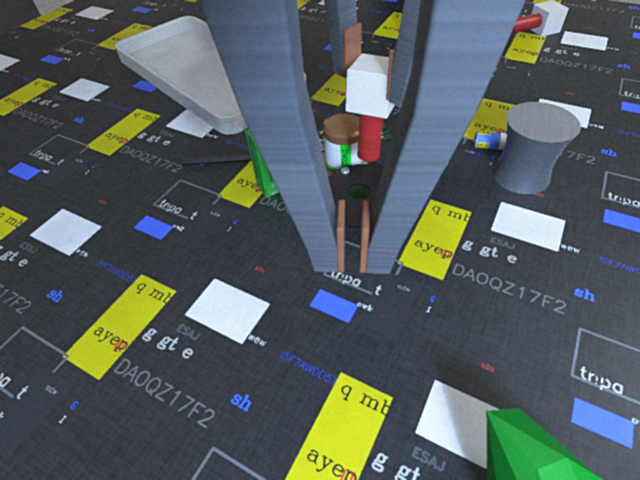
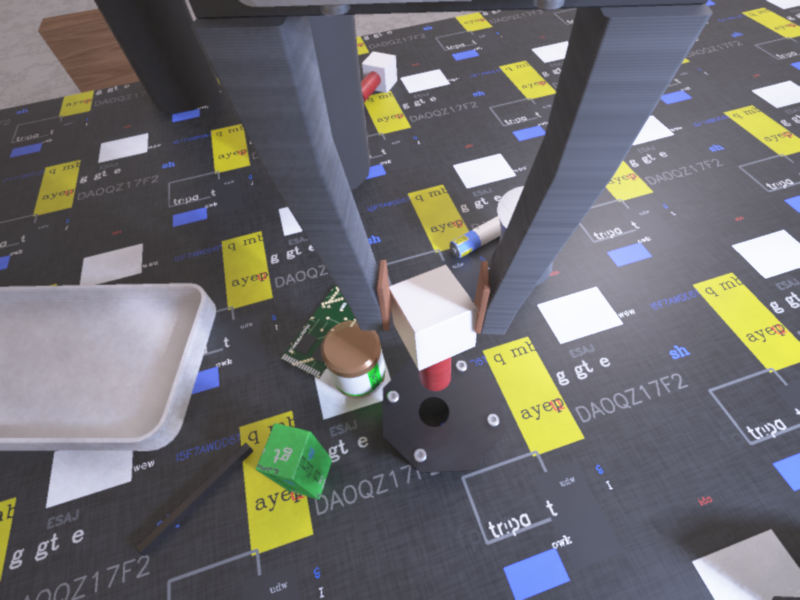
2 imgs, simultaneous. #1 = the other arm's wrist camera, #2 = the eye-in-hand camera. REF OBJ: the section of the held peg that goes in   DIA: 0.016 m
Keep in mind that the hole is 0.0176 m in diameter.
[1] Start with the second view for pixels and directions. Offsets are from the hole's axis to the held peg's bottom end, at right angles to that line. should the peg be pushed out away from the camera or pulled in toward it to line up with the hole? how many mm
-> pulled in toward the camera, 8.4 mm

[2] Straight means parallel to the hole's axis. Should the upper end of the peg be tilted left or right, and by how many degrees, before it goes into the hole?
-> Right, 3 degrees

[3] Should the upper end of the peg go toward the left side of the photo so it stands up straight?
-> No

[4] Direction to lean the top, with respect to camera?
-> Toward the camera.
